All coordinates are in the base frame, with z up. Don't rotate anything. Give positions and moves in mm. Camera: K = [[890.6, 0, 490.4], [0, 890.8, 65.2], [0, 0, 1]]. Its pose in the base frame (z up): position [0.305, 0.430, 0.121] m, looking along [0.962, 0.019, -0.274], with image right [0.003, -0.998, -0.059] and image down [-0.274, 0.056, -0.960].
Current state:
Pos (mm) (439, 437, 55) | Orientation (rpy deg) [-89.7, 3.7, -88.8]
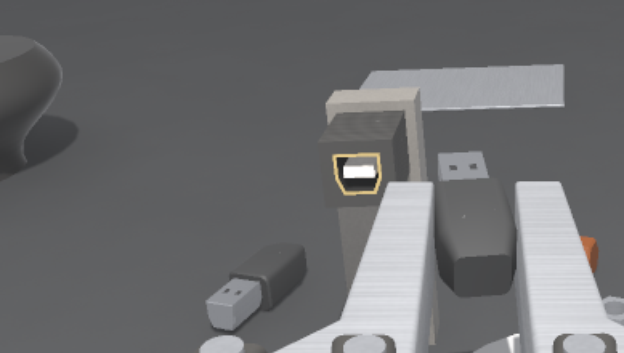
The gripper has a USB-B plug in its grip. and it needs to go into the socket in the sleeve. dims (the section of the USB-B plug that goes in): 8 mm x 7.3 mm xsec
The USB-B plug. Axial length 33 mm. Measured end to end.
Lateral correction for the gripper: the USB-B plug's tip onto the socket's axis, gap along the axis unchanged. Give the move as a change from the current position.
(1, 23, -7)

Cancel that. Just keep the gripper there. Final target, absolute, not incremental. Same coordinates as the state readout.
(439, 437, 55)

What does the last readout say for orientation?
[-89.7, 3.7, -88.8]
